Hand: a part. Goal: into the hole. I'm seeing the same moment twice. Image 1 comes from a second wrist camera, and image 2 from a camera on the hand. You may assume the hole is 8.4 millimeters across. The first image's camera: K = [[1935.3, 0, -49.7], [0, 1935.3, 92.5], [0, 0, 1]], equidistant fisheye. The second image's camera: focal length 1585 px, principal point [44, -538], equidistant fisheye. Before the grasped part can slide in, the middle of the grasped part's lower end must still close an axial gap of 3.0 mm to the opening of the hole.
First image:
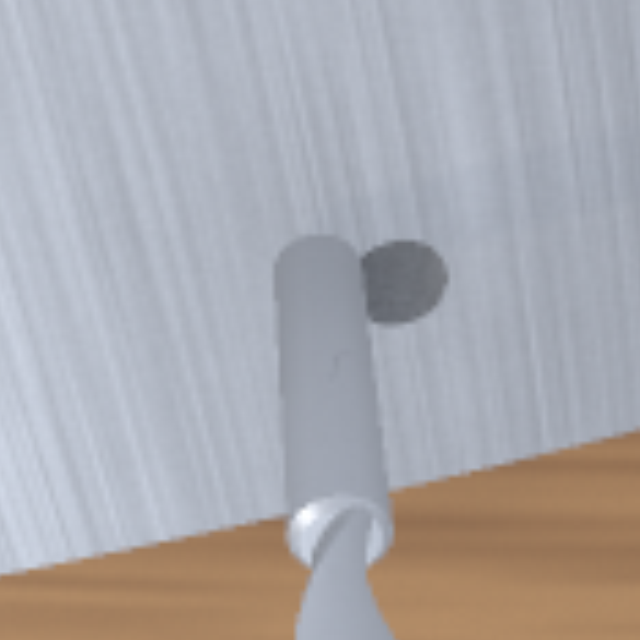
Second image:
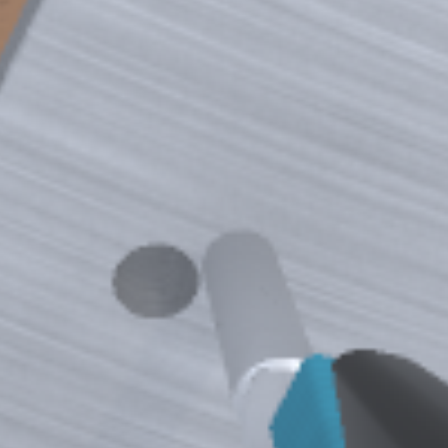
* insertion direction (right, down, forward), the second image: [0.04, 0.07, 1.00]
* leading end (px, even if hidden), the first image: [316, 266]
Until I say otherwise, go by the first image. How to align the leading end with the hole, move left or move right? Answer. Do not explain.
right
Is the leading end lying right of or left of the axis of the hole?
left
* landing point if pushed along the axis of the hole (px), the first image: [311, 246]
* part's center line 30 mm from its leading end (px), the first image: [339, 517]
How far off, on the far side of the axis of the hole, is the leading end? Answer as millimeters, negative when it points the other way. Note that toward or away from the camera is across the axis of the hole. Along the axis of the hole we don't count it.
-6
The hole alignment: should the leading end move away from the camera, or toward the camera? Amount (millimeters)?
away, 6 mm
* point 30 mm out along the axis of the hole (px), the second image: [163, 436]
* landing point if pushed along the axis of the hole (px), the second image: [236, 249]
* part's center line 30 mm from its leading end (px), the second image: [277, 388]
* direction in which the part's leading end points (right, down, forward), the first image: [0.10, -0.49, 0.87]
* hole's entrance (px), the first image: [398, 283]
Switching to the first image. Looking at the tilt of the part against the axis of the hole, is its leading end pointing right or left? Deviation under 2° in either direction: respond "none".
right
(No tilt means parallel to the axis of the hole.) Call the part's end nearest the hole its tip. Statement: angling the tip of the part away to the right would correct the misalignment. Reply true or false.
false
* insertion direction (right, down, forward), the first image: [0.02, -0.46, 0.89]
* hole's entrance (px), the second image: [156, 281]
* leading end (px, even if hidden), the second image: [238, 261]
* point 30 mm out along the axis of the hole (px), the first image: [470, 516]
